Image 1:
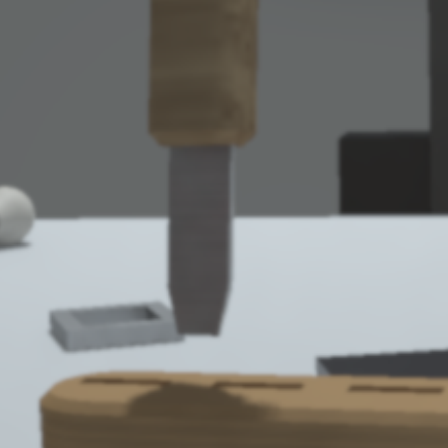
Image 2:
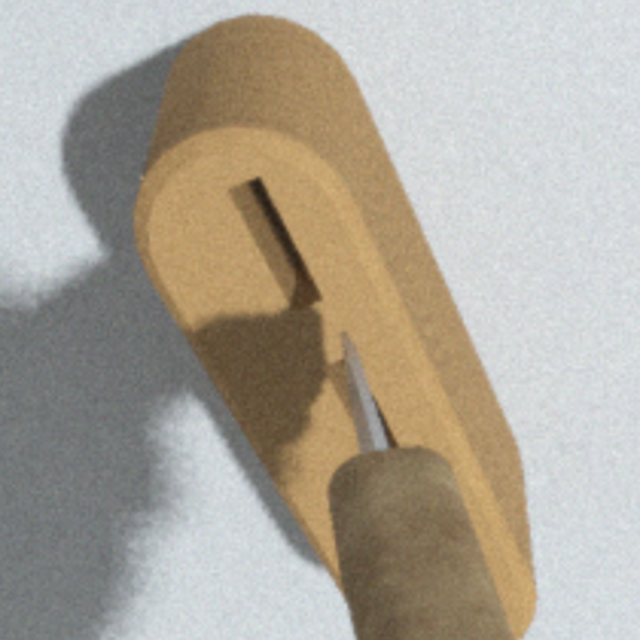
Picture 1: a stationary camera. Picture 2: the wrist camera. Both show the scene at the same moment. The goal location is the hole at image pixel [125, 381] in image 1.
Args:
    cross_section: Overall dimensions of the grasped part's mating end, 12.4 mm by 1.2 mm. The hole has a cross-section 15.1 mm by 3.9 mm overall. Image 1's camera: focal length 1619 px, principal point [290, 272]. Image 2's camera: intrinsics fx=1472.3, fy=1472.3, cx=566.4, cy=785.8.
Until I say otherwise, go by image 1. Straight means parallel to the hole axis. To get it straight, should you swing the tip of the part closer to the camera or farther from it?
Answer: farther
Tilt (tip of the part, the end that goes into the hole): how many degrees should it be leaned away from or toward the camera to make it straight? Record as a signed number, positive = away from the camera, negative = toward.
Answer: 9.3°
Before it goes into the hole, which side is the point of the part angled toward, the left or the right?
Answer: It's angled toward the left.
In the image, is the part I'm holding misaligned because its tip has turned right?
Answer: No
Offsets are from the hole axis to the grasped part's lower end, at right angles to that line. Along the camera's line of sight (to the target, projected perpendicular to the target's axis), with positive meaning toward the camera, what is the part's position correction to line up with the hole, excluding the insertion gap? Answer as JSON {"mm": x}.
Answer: {"mm": -1.2}
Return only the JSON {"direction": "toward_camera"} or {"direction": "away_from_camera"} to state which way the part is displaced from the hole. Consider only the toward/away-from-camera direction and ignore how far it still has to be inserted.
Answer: {"direction": "toward_camera"}
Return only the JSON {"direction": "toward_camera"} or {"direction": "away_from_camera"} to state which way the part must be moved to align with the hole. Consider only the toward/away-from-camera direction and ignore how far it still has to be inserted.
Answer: {"direction": "away_from_camera"}
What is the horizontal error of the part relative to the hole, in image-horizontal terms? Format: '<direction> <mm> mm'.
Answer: right 12.2 mm
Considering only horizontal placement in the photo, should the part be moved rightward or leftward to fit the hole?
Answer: It should be moved leftward.
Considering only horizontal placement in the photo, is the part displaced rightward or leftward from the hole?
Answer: It's displaced rightward.
